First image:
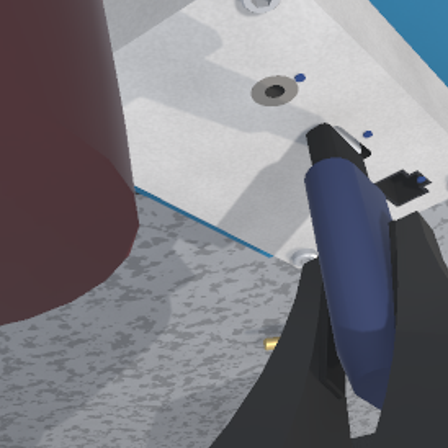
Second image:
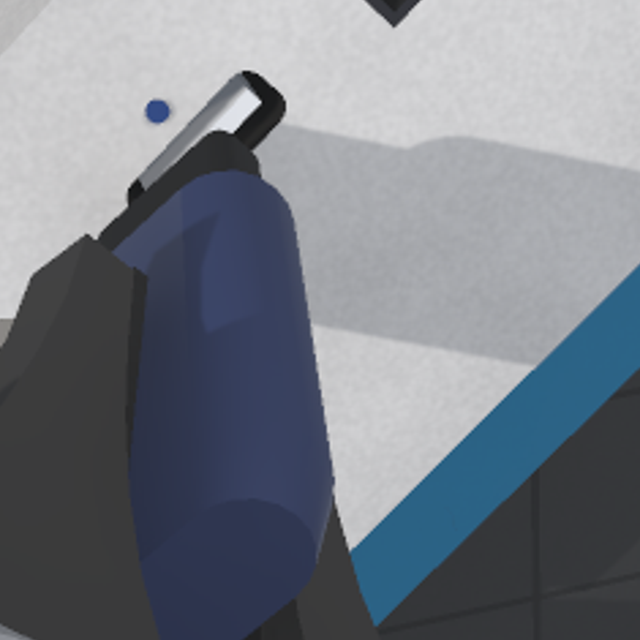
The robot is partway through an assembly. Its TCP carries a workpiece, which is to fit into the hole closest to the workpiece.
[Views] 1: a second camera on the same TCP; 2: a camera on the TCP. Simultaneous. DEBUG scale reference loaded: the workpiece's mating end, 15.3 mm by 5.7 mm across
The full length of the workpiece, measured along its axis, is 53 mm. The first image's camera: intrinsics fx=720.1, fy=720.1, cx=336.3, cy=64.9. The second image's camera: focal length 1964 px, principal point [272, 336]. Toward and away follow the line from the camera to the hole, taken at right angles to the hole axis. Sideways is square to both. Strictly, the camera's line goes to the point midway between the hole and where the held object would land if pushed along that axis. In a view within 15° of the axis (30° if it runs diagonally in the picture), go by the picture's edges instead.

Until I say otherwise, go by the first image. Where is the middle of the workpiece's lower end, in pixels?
[335, 147]
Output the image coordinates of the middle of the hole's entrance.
[344, 145]
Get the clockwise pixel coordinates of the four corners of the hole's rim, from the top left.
[312, 136], [336, 123], [374, 154], [351, 165]
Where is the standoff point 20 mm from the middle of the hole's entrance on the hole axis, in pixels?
[364, 229]
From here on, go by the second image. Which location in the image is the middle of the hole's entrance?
[206, 152]
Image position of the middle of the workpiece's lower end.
[177, 203]
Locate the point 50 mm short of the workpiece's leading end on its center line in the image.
[192, 568]
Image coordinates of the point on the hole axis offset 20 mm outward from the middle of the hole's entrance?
[264, 250]
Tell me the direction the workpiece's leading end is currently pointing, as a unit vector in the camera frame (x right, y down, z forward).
[-0.06, -0.50, 0.86]
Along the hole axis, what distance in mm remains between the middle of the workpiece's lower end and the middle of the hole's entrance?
2.5 mm
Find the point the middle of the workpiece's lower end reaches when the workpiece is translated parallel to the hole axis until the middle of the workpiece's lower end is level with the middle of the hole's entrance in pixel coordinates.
[171, 192]
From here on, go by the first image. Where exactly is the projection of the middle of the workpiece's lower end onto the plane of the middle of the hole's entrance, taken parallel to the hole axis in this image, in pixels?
[332, 137]
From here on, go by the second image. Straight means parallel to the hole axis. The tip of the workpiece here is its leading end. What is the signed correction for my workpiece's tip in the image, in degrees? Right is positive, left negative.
-11°
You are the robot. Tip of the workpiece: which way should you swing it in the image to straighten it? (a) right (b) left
b
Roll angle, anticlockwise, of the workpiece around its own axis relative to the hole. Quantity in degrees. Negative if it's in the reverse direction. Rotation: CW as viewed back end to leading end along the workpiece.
0
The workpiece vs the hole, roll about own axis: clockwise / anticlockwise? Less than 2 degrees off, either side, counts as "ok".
ok
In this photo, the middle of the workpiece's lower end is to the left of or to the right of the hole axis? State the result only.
Left
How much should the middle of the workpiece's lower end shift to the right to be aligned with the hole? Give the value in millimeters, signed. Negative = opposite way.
4.2
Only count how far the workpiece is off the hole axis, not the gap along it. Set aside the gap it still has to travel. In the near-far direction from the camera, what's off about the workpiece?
It's too far from the camera.
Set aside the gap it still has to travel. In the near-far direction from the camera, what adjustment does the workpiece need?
Move it nearer the camera.
